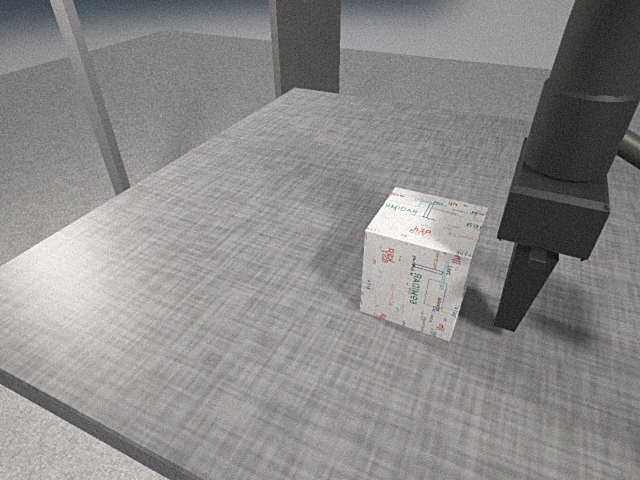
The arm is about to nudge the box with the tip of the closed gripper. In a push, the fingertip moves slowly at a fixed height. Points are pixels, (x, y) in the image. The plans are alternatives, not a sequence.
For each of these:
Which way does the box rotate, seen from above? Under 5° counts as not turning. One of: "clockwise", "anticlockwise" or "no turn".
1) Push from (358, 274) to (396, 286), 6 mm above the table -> no turn
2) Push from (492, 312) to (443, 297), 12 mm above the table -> no turn
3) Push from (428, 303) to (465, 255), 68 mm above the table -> anticlockwise
